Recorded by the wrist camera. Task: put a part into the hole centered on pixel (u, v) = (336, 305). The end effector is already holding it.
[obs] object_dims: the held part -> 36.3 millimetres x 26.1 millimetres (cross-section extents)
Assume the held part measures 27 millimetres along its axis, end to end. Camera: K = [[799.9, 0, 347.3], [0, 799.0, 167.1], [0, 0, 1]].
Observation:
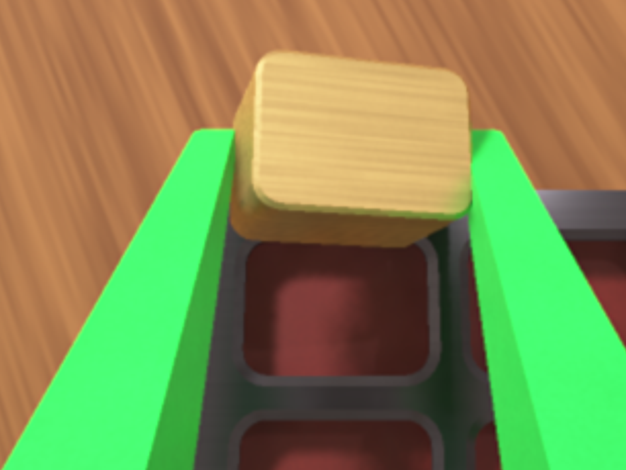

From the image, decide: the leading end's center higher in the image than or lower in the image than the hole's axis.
Higher
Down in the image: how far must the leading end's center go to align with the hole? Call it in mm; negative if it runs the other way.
22.5
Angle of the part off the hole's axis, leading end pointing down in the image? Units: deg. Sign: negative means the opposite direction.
1
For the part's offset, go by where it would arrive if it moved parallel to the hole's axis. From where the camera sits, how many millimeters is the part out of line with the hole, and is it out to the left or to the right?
1.6 mm, to the left
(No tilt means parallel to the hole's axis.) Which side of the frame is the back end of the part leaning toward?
Right
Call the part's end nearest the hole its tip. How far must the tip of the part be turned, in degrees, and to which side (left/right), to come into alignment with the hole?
16 degrees, right
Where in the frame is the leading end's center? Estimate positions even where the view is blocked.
[326, 176]
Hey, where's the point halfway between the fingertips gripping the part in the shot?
[347, 138]
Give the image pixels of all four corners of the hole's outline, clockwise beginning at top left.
[245, 238], [427, 238], [431, 375], [240, 375]
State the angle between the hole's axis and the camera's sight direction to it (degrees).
6 degrees
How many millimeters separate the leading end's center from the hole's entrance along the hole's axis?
Hard to tell from nearly end-on: about 3 to 21 mm. A look from the side would settle it.
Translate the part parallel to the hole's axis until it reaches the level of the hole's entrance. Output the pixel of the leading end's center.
[328, 197]
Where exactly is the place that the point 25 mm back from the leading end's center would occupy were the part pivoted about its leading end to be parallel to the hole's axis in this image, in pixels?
[322, 137]
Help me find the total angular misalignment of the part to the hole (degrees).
16 degrees
